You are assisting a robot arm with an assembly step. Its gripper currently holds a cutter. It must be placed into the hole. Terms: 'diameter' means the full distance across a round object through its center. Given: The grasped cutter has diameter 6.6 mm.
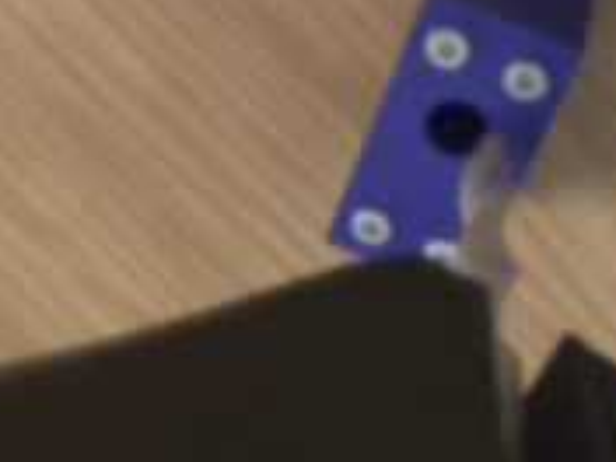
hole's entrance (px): [456, 128]
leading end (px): [493, 158]
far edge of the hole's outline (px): [449, 156]
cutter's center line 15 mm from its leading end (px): [490, 221]
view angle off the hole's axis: 31 degrees
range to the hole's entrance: 15.2 cm
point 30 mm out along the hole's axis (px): [407, 286]
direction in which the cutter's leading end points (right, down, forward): [0.06, -0.33, 0.94]
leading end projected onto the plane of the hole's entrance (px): [496, 146]
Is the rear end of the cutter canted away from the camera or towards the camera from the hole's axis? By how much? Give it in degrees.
7 degrees towards
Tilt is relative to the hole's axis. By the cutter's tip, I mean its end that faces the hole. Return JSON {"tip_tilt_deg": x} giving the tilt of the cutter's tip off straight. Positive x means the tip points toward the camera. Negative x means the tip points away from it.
{"tip_tilt_deg": -7}
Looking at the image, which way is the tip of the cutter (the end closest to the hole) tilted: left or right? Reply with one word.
left
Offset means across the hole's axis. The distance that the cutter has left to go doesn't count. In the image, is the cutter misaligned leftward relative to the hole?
No
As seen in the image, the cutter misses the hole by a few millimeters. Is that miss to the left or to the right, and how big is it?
To the right, 5 mm
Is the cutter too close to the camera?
No.
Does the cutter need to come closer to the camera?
Yes.
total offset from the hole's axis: 5 mm
